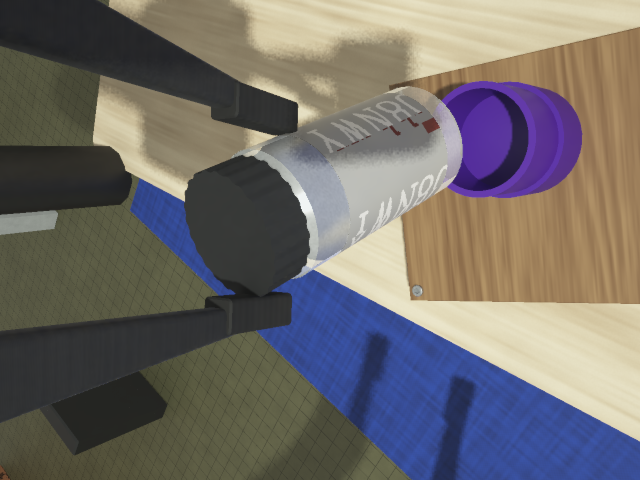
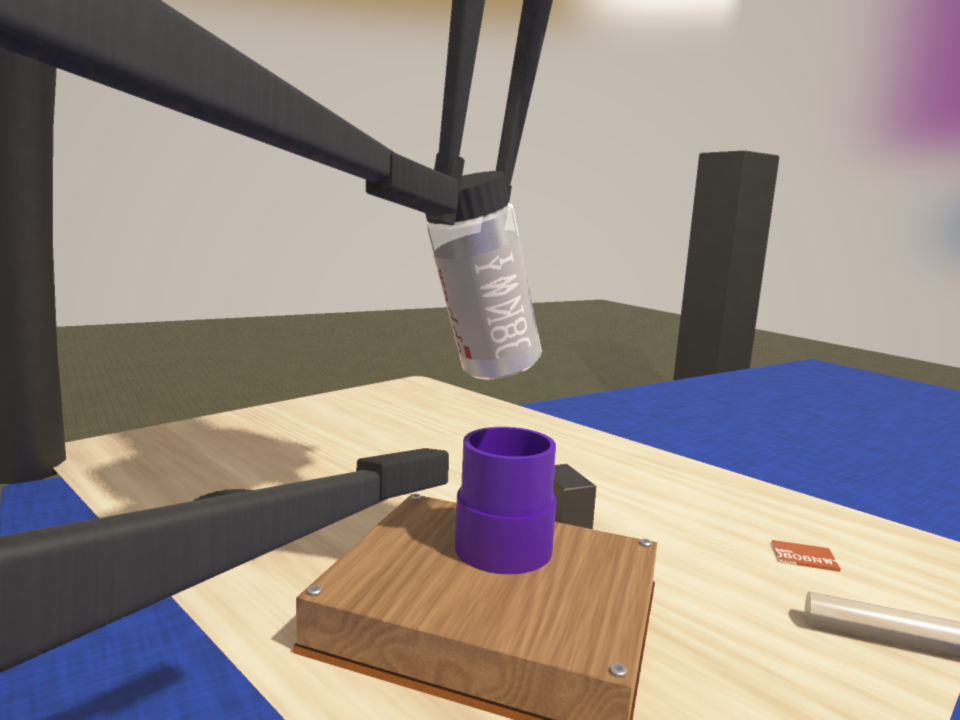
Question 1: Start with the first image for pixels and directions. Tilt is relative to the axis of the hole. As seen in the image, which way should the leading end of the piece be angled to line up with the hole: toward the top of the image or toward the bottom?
bottom
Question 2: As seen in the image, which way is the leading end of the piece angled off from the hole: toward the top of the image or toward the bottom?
top
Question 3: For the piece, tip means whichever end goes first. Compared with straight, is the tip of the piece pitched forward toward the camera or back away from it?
The tip is pitched forward toward the camera.
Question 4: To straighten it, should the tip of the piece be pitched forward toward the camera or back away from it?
The tip should be pitched back away from the camera.
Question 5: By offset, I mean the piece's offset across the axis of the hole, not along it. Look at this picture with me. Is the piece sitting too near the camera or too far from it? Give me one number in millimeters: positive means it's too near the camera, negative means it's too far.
-5.6 mm
